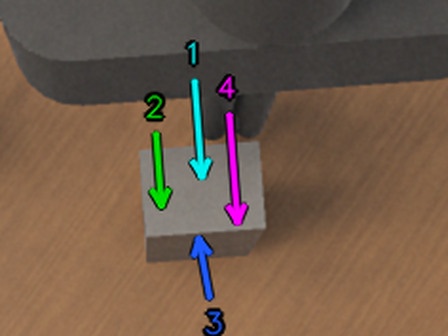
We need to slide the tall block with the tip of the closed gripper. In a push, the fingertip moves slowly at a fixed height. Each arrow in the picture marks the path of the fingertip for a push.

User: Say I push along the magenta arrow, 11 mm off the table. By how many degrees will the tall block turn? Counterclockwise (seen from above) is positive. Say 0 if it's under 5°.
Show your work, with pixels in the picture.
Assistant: The push goes from (229, 114) to (237, 221).
In the picture, it goes mostly down.
The center of mass is at (198, 207). Projected to the push's height, it's at (195, 218).
The push's line passes right of the center of mass.
Pushing down, right of the center of mass, turns it clockwise.
Answer: -48
